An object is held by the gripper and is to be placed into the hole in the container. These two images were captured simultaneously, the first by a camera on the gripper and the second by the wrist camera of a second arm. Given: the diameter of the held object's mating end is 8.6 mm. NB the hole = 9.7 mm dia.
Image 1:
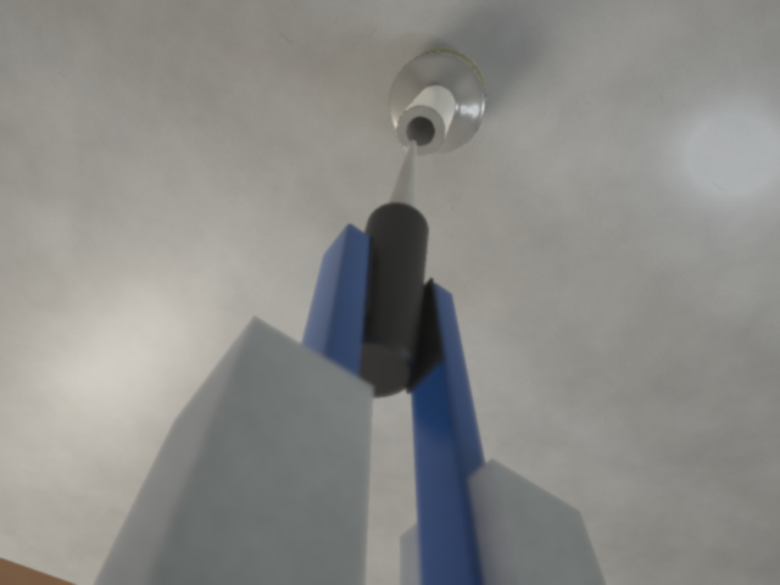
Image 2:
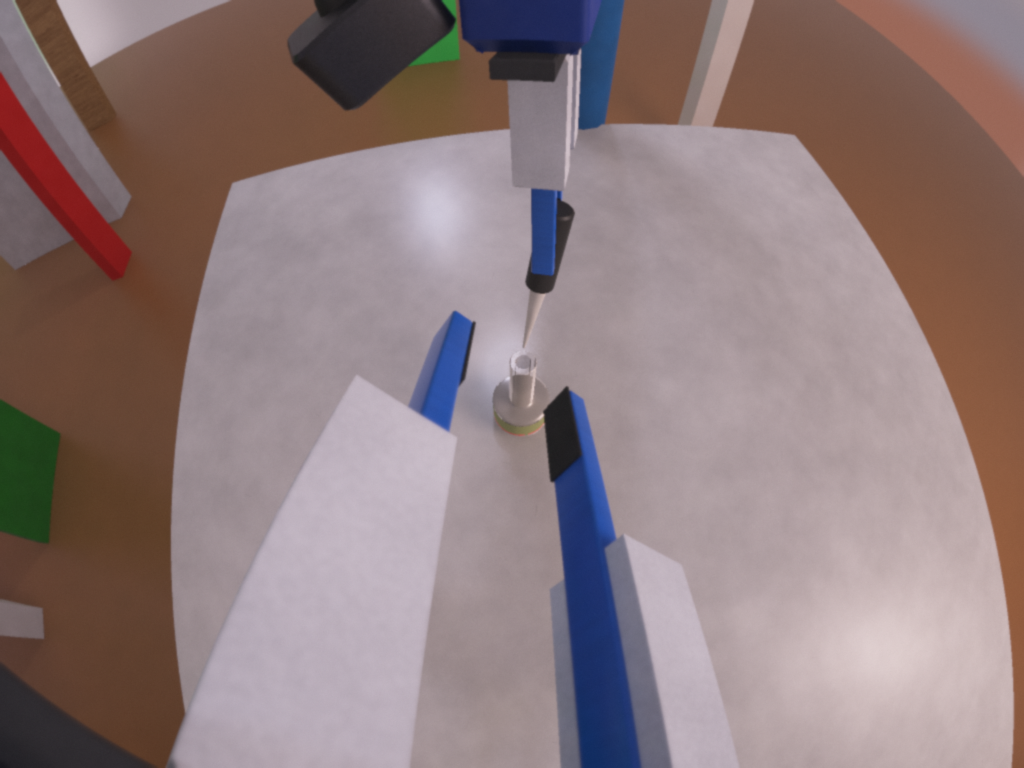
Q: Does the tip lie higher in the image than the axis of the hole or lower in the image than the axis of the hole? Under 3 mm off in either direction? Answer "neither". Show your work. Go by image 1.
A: Tip at (413, 143), hole at (420, 131)
Gap along the axis ≈ 18.3 mm
Pushed straight in, it lands at (420, 131)
Its miss has a component of 0.2 px up in the image
Scale that way ≈ 3.08 px/mm
Offset = 0.2 / 3.08 = 0.1 mm
Answer: neither

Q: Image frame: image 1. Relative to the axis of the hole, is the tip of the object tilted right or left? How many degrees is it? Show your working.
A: Tip at (413, 143)
50 mm back along its center line: (398, 225)
If it were straight, that would be at (384, 190)
The difference has a component of 12.9 px right
At about 4.34 px/mm, that's 12.9 / 4.34 = 3.0 mm
Its tail end leans asin(3.0 / 50) = 3° that way, so its tip points left
Answer: 3° left

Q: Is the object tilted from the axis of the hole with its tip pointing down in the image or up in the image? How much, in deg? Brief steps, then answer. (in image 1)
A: Tip at (413, 143)
50 mm back along its center line: (398, 225)
If it were straight, that would be at (384, 190)
The difference has a component of 35.3 px down in the image
At about 4.21 px/mm, that's 35.3 / 4.21 = 8.4 mm
Its tail end leans asin(8.4 / 50) = 10° that way, so its tip points up in the image
Answer: 10° up
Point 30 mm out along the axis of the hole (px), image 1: (408, 152)
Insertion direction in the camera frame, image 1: [0.17, -0.45, 0.88]
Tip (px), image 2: (523, 347)
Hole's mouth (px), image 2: (523, 361)
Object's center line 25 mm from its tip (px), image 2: (530, 318)
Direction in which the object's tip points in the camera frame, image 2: [-0.13, 0.53, 0.84]
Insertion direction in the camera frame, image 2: [0.00, 0.42, 0.91]
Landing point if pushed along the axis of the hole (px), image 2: (523, 362)

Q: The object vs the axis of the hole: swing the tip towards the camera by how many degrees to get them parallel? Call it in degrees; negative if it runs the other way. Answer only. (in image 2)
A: -8

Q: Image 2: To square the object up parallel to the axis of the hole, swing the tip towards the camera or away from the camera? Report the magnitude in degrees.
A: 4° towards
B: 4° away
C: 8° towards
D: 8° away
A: D
